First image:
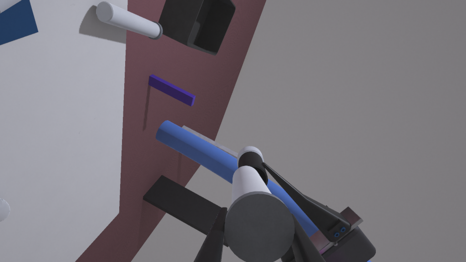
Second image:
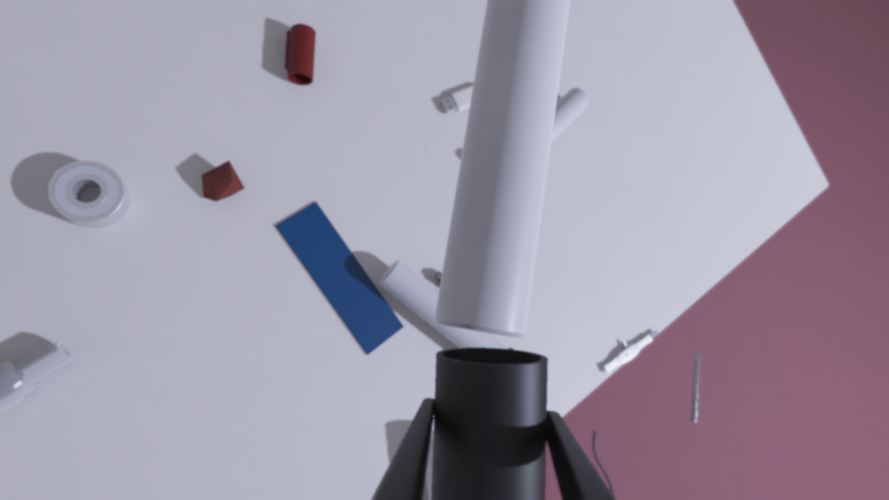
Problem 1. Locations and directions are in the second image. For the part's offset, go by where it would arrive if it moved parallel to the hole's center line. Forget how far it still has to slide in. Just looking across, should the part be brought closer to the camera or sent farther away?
closer
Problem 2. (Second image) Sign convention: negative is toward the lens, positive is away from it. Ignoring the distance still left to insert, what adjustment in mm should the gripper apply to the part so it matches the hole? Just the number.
-5.6
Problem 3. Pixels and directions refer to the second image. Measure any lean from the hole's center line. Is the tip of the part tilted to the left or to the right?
The tip is tilted to the left.
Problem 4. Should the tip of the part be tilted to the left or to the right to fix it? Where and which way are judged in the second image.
The tip should be tilted to the right.
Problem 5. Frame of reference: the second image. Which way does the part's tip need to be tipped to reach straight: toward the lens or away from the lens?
Away from the lens, by 6.7°.
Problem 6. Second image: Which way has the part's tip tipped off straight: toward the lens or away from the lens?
Toward the lens, by 6.7°.
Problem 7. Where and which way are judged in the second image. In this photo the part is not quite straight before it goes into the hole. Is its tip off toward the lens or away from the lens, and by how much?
Toward the lens, 6.7°
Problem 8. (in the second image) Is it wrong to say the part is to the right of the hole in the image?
Yes
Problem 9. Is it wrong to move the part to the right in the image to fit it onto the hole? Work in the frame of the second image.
No
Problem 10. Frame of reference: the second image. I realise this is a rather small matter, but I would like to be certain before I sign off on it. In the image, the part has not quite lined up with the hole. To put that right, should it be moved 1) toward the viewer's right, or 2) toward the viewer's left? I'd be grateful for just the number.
1
